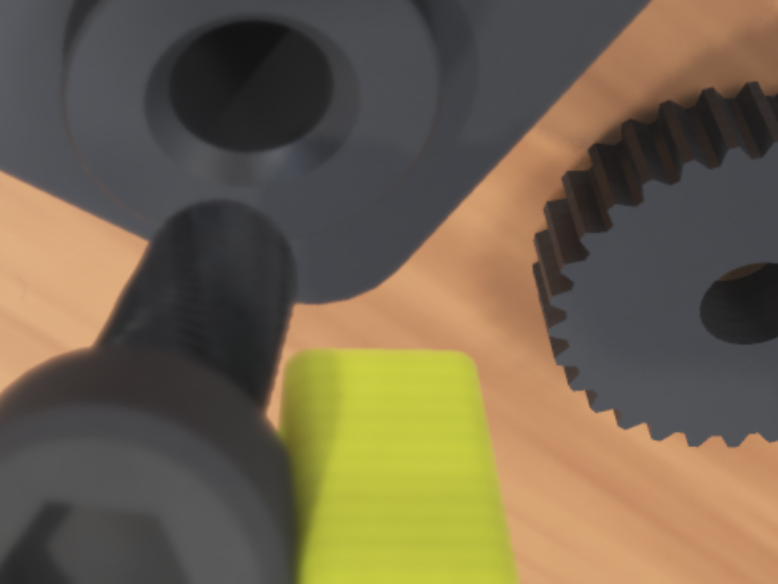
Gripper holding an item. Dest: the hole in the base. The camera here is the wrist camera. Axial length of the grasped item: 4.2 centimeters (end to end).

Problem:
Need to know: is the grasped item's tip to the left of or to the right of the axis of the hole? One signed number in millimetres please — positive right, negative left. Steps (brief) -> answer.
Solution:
Tip at (221, 271), hole at (252, 103)
Gap along the axis ≈ 12.5 mm
Pushed straight in, it lands at (216, 148)
Its miss has a component of 37.9 px left
Scale that way ≈ 14.49 px/mm
Offset = 37.9 / 14.49 = 2.6 mm
=> -2.6
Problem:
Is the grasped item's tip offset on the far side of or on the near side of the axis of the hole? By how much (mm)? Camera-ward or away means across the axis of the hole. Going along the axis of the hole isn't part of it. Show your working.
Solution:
Tip at (221, 271), hole at (252, 103)
Gap along the axis ≈ 12.5 mm
Pushed straight in, it lands at (216, 148)
Its miss has a component of 43.1 px to the far side
Scale that way ≈ 11.48 px/mm
Offset = 43.1 / 11.48 = 3.8 mm
=> Far side, 3.8 mm
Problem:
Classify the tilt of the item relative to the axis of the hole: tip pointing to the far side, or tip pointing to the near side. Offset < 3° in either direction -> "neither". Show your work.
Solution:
If it were straight, the item would be seen about 43° from end-on
It's seen about 19° from end-on
Its rear end leans 43 - 19 = 24° to the near side, so its tip points to the far side
=> Far side
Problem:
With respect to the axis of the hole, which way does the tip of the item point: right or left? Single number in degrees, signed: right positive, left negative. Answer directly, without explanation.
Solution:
7
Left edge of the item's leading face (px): (147, 272)
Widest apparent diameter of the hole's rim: 167 px
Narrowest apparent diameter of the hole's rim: 133 px
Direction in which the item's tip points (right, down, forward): [0.11, -0.14, 0.98]
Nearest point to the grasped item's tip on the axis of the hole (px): (260, 224)
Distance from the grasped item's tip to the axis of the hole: 4.6 mm
